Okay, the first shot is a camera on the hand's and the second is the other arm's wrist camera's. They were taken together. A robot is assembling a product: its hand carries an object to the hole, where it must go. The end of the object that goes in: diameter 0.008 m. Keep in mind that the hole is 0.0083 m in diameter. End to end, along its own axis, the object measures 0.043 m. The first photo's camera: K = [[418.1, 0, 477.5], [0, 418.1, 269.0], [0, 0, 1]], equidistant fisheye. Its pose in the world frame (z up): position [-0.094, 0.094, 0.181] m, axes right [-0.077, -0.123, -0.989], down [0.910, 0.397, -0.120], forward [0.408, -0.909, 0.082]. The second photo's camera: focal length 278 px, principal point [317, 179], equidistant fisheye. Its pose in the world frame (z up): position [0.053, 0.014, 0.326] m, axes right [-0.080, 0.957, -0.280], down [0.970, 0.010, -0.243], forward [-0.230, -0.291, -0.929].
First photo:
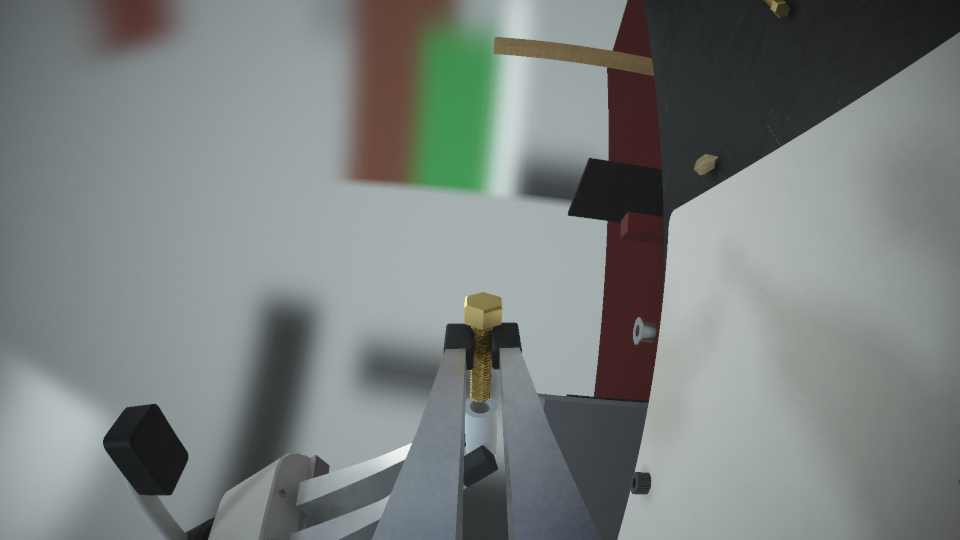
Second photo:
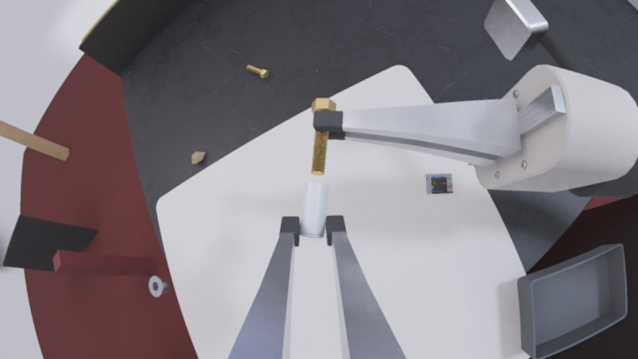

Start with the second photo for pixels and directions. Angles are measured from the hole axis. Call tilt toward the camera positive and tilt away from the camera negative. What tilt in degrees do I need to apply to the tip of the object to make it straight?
-2°
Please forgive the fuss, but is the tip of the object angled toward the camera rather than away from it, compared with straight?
Yes
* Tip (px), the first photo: [480, 396]
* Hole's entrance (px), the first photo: [480, 406]
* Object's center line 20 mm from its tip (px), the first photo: [481, 355]
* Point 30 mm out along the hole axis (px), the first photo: [479, 346]
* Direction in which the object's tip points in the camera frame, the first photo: [-0.02, 0.90, 0.43]
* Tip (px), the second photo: [317, 174]
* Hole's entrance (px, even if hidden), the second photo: [316, 184]
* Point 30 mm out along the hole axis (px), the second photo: [322, 131]
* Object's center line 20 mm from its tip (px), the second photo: [321, 139]
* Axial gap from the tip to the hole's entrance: 5.6 mm
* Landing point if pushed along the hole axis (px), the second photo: [316, 184]
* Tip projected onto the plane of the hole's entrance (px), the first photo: [480, 406]
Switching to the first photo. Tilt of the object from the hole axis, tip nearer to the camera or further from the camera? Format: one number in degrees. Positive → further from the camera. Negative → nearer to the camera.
-1
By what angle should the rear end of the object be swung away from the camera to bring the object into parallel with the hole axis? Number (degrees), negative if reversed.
-1
